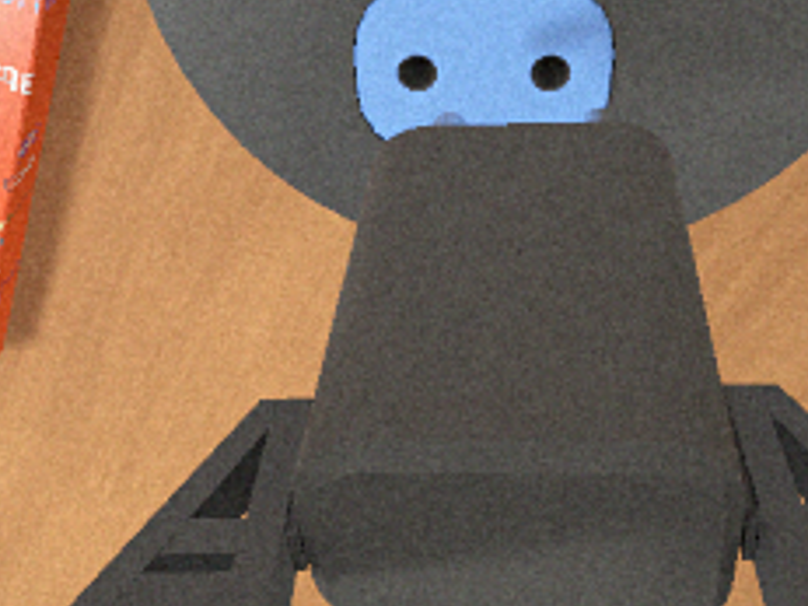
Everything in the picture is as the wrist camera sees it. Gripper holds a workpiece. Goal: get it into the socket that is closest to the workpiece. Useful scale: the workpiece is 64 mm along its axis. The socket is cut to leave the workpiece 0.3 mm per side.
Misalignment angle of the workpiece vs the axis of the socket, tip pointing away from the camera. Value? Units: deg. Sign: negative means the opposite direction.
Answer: -2
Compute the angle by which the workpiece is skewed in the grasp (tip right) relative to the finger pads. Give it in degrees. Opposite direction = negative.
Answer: 3
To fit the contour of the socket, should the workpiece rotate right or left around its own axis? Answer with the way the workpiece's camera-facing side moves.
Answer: Right
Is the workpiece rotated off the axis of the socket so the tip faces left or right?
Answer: Right
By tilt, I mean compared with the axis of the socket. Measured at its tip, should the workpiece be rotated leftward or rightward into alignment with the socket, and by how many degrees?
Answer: Leftward, 3°
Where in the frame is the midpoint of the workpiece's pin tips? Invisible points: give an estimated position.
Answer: [523, 122]
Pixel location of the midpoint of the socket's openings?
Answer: [483, 73]
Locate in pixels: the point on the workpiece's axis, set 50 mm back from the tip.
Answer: [518, 420]
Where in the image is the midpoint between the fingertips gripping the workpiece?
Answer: [515, 410]
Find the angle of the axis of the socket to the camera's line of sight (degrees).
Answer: 26°
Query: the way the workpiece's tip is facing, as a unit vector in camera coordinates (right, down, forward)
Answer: [0.07, -0.56, 0.82]
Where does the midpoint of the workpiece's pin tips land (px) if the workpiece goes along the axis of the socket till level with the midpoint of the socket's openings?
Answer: [519, 69]
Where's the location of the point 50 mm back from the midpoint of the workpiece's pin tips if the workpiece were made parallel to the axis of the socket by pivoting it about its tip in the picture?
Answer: [547, 408]
